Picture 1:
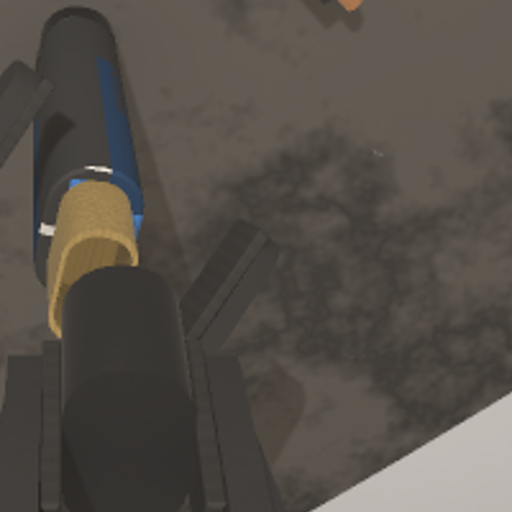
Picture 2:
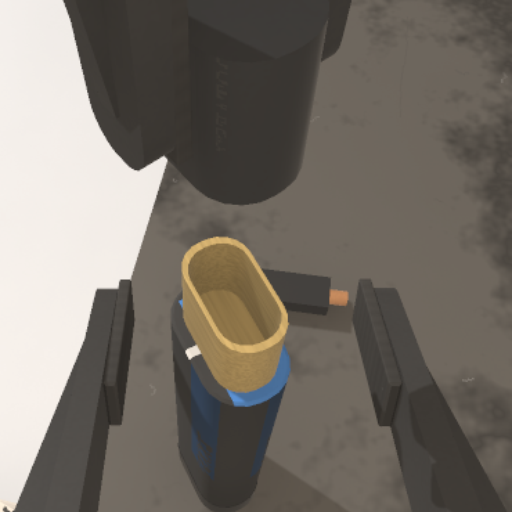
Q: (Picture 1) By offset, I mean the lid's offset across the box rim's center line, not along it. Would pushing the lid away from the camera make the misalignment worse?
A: No
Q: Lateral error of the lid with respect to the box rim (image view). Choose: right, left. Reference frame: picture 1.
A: Right
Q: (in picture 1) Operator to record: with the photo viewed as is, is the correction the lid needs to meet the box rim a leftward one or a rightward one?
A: Leftward
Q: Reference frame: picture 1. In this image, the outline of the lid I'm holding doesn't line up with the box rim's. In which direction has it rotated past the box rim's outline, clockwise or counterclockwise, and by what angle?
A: Counterclockwise, 11.4°.
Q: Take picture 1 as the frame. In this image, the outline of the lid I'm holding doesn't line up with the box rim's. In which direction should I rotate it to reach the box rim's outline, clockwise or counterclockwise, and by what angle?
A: Clockwise, 11.4°.
